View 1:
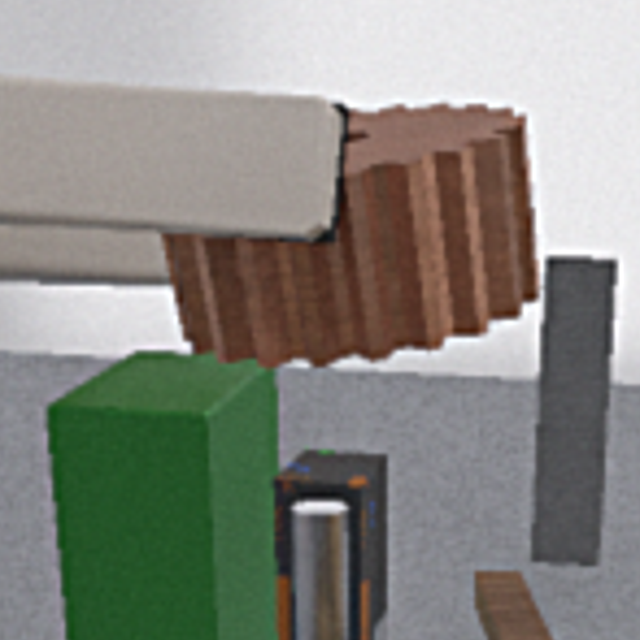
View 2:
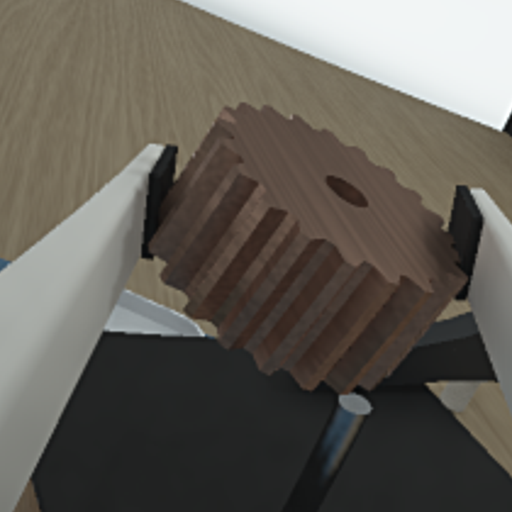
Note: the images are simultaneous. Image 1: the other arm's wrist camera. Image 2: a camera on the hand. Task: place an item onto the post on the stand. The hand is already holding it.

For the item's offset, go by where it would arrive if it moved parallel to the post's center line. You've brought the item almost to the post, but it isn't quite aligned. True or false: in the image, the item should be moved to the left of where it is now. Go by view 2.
False

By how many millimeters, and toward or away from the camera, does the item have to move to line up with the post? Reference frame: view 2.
10.4 mm away from the camera.

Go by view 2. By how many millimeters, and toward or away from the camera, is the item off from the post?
10.4 mm toward the camera.

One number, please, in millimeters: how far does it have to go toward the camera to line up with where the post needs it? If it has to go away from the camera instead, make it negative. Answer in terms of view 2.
-10.4 mm

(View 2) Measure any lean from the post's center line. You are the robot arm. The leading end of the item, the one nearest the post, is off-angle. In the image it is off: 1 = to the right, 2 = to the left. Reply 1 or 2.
2

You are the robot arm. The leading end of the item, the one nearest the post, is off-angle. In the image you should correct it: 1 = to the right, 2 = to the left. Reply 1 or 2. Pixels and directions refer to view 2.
1
